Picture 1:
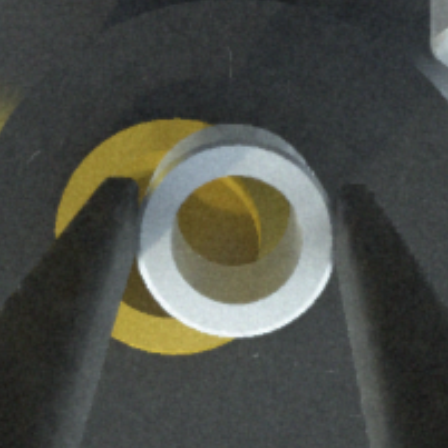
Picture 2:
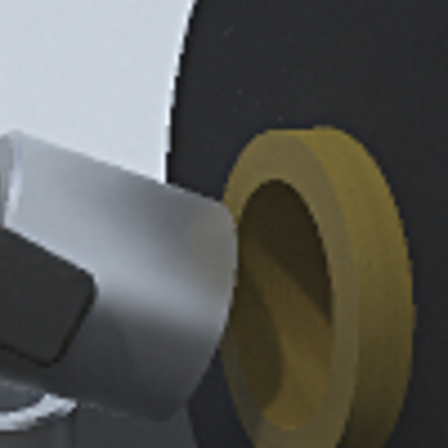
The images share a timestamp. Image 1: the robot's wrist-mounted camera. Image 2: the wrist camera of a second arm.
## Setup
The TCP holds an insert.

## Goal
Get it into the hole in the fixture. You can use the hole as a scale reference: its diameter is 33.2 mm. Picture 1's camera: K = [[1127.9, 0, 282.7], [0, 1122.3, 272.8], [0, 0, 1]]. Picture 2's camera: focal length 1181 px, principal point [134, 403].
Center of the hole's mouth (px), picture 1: [174, 233]
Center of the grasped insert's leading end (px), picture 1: [233, 210]
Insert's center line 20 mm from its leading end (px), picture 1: [235, 229]
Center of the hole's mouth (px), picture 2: [276, 306]
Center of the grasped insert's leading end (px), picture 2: [179, 312]
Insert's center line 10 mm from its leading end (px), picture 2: [114, 291]
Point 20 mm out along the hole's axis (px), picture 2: [133, 318]
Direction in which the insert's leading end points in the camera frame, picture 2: [0.90, 0.25, 0.36]
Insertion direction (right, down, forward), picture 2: [0.95, -0.10, 0.29]
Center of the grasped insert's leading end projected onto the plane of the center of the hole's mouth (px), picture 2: [243, 306]
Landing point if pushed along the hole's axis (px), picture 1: [233, 221]

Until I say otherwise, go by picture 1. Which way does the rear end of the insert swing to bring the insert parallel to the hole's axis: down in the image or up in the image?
Up

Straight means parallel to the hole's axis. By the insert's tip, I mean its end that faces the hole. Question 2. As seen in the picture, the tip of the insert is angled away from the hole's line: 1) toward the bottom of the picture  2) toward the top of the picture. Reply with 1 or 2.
2

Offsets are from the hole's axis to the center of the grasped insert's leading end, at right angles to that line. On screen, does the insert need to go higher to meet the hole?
No

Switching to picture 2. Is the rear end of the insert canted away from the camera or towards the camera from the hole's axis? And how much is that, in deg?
4° towards
